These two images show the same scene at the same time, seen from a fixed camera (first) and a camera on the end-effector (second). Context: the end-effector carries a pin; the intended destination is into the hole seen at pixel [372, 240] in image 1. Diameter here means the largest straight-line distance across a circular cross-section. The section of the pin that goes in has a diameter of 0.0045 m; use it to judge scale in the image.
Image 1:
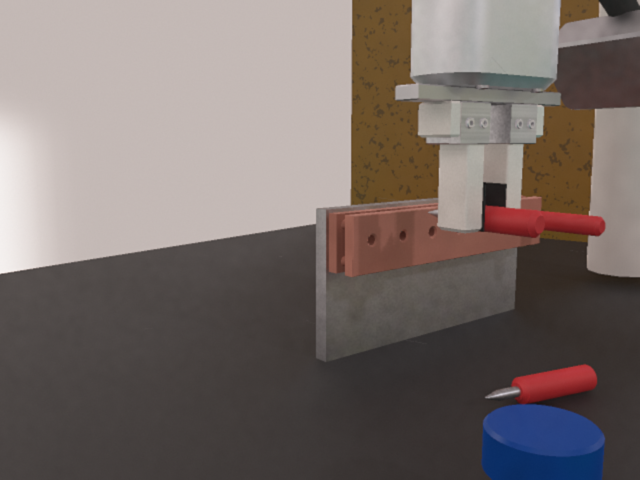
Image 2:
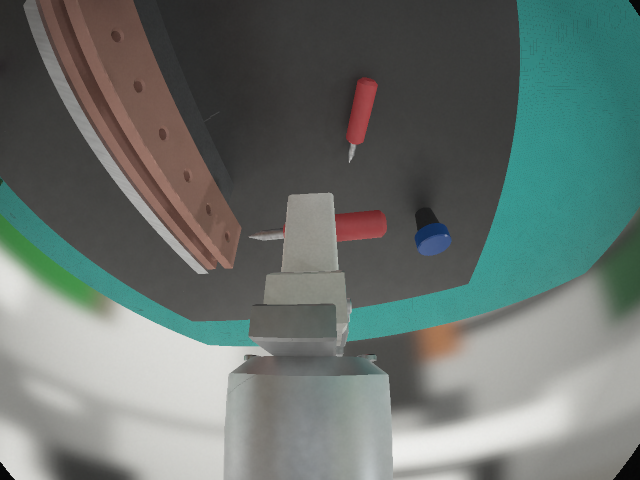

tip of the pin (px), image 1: (428, 212)
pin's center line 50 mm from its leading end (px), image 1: (521, 222)
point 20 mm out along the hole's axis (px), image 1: (403, 245)
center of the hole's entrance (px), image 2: (227, 236)
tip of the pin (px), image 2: (248, 236)
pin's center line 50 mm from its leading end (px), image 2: (364, 225)
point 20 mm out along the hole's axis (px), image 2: (261, 233)
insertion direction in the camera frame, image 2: [-0.99, 0.10, 0.13]
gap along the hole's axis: 21.4 mm
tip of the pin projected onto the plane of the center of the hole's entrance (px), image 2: (208, 240)
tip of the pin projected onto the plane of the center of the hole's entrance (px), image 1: (395, 208)

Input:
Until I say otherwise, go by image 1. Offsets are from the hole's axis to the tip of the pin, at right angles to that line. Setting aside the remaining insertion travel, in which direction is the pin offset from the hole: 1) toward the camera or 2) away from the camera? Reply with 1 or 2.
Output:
2

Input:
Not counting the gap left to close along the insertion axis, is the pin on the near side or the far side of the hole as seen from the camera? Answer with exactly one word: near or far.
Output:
far

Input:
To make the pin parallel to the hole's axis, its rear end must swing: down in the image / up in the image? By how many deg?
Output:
0°
